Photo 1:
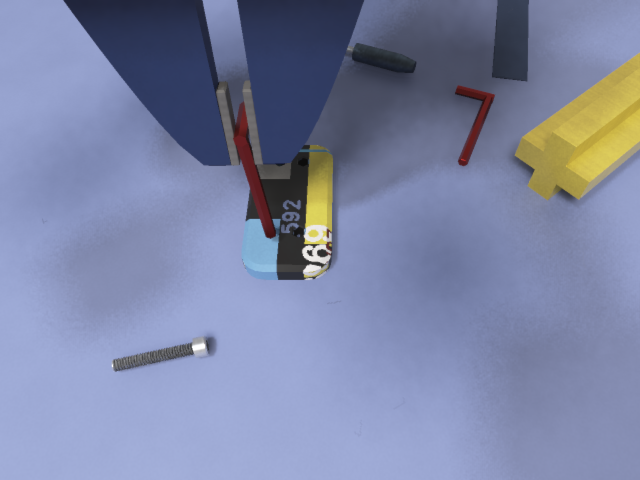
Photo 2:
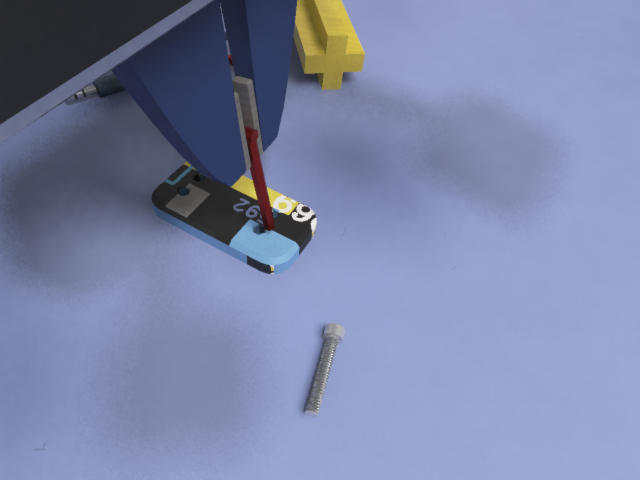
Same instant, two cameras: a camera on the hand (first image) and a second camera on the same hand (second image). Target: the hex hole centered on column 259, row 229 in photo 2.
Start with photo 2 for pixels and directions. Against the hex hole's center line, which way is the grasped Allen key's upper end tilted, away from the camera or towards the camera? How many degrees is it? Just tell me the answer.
towards, 1°
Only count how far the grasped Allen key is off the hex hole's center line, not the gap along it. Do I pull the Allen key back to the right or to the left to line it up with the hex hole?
left
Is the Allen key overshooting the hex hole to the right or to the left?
right
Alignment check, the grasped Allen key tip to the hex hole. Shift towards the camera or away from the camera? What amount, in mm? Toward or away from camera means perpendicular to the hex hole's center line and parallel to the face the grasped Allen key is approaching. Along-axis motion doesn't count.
away, 2.3 mm
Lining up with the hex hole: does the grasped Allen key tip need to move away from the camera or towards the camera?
away
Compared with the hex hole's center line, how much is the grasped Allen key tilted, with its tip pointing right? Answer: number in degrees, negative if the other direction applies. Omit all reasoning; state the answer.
9
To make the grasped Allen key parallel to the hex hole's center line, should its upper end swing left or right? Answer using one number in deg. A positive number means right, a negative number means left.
9
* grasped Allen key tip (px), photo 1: [271, 235]
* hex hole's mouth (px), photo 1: [273, 231]
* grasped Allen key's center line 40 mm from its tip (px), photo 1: [241, 137]
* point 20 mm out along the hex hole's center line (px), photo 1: [266, 193]
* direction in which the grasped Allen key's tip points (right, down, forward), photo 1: [0.13, 0.65, 0.75]
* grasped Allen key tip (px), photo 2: [269, 227]
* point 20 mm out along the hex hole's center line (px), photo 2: [258, 187]
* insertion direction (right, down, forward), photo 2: [-0.09, 0.62, 0.78]
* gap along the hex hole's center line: 3.8 mm
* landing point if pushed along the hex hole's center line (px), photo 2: [269, 234]
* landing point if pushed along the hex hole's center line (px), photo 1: [272, 241]
